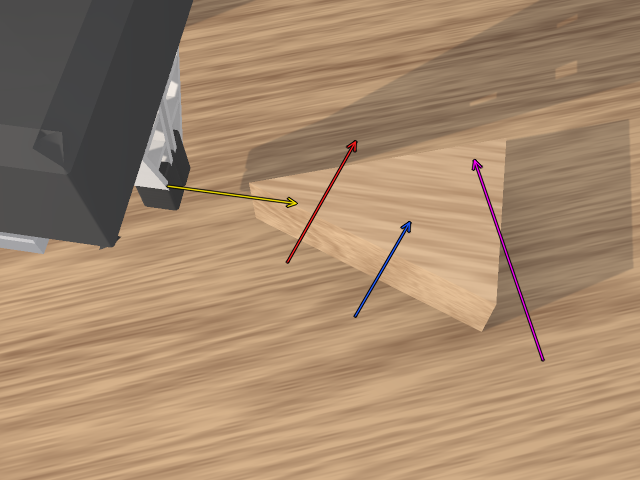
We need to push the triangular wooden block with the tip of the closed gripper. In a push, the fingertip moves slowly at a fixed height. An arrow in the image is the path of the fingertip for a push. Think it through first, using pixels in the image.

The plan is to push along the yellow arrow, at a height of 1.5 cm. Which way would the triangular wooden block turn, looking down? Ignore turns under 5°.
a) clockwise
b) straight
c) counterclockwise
Center of mass: (412, 222)
Path: (167, 186) to (295, 203)
The line of the push goes through the center of mass.
That leaves almost no lever to turn it.
Answer: b
